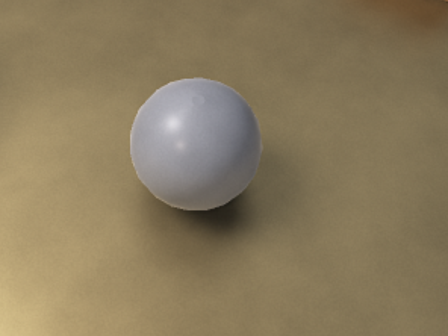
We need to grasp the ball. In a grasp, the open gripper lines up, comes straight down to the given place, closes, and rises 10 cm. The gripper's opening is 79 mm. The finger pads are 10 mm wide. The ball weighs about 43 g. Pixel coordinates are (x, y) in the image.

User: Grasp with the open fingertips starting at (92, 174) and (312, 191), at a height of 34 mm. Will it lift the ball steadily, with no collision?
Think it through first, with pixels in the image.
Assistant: Way in: clear.
The fingers overlap it by 9 mm from their tips.
They meet a corner or a slope.
That's too steep for friction to hold.
Answer: No
